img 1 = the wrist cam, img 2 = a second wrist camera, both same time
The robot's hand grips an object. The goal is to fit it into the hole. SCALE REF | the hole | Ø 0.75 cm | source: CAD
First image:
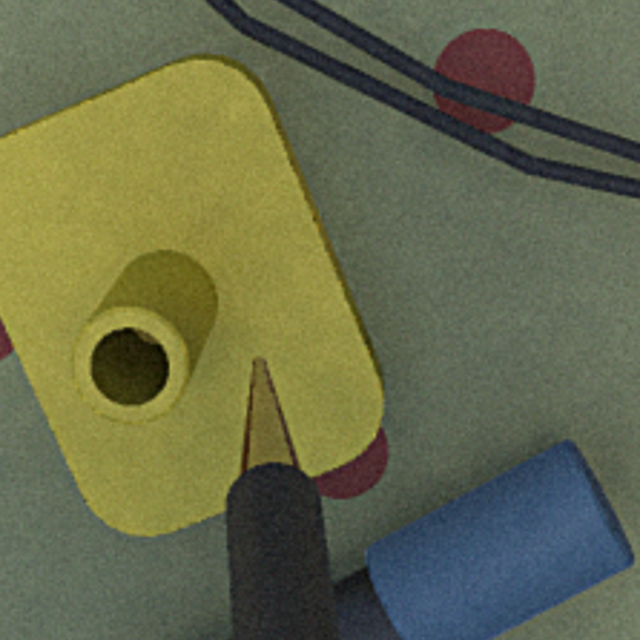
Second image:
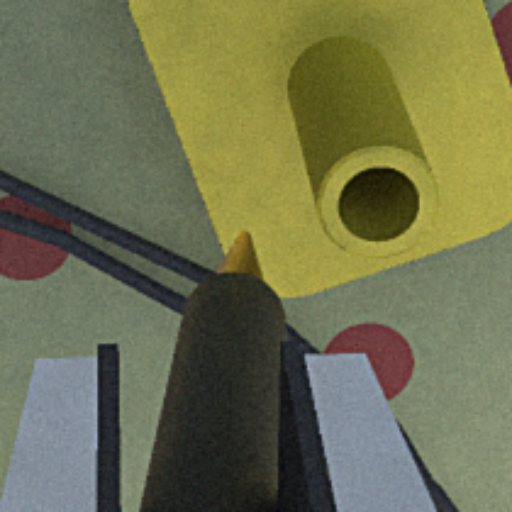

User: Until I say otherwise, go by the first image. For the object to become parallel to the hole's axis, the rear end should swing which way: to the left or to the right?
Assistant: left
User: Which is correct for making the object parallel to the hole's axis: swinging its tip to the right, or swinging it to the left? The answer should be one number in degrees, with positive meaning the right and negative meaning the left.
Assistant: 6.1
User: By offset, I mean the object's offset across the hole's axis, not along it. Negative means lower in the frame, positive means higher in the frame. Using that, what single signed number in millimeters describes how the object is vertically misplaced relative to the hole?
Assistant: +2 mm
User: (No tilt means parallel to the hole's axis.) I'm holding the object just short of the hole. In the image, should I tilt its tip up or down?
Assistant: Down
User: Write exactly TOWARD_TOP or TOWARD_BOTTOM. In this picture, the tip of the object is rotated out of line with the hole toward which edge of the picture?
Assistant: TOWARD_TOP
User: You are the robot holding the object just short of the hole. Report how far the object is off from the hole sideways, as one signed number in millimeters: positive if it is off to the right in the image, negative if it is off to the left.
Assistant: +12 mm
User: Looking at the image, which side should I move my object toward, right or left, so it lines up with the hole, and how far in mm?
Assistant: Left, 12 mm
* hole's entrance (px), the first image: (129, 367)
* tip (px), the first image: (259, 362)
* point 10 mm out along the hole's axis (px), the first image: (115, 391)
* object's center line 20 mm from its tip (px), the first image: (269, 460)
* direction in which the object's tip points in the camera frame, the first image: [-0.05, -0.53, 0.85]
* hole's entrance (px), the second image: (378, 204)
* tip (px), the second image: (244, 237)
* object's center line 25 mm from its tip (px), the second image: (235, 310)
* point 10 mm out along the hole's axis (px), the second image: (394, 251)
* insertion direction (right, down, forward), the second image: [-0.02, -0.34, 0.94]
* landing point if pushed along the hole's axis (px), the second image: (241, 215)
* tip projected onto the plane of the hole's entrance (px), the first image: (263, 351)
